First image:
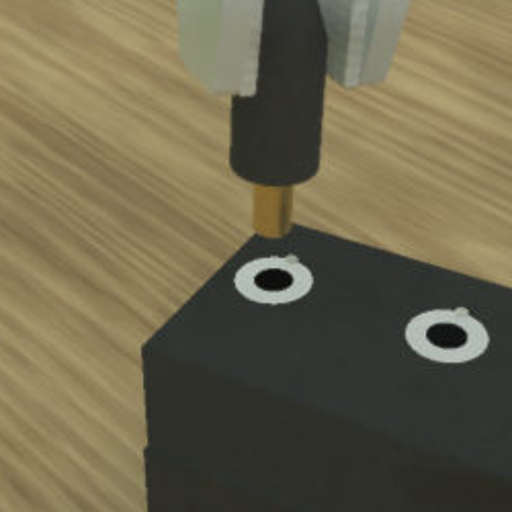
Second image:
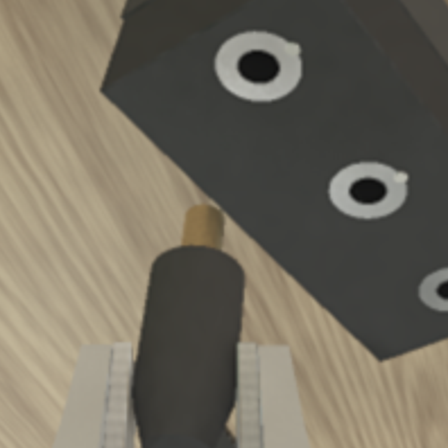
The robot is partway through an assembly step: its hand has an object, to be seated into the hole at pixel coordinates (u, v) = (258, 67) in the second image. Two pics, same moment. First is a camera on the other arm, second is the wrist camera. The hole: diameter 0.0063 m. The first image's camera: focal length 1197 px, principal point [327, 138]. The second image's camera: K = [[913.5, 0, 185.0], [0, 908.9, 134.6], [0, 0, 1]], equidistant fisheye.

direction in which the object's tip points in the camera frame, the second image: [0.10, -0.67, 0.74]
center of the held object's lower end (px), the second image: [205, 213]
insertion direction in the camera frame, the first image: [-0.02, 0.87, 0.49]
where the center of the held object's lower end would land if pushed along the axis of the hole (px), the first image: [271, 333]
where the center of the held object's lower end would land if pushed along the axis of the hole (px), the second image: [220, 127]
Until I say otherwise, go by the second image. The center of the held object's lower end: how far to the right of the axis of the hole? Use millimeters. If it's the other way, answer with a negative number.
-4
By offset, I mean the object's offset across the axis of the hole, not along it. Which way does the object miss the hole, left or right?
left
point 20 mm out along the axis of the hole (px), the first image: [274, 170]
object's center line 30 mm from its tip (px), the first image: [280, 35]
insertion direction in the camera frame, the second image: [0.14, -0.65, 0.74]
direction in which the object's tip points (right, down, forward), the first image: [-0.06, 0.87, 0.49]
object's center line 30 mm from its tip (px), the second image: [182, 402]
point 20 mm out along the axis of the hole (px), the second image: [246, 162]
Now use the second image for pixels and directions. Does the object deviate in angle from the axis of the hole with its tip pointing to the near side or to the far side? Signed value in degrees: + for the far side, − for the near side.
-0.5
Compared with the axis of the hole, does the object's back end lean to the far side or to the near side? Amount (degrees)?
far side, 0.5°
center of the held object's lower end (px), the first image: [271, 230]
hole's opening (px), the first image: [273, 280]
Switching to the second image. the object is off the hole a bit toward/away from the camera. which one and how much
away, 12 mm
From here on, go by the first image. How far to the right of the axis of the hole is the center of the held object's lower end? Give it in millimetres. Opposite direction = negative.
0
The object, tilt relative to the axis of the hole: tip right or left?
left
